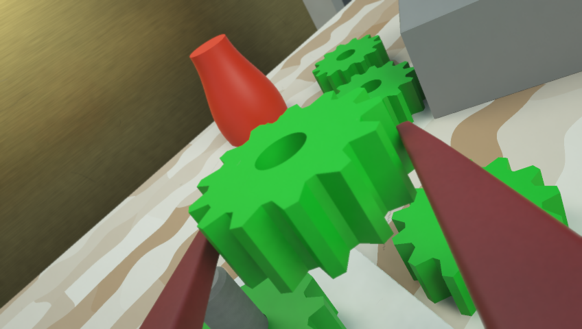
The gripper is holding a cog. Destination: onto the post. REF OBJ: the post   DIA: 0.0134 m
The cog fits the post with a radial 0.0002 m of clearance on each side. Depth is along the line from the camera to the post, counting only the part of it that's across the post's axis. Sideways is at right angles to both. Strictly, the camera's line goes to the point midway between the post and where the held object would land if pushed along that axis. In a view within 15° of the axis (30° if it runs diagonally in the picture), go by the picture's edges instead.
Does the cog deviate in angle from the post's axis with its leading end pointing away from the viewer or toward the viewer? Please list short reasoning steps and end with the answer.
If it were straight, the cog would be seen about 55° from end-on
It's seen about 59° from end-on
Its back end leans 59 - 55 = 4° away from the viewer, so its leading end points toward the viewer
=> Toward
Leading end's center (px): (319, 209)
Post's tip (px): (202, 282)
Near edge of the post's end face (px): (207, 293)
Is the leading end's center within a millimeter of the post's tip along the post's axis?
No
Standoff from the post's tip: 6.1 mm
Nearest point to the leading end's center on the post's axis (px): (189, 268)
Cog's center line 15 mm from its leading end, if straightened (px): (290, 164)
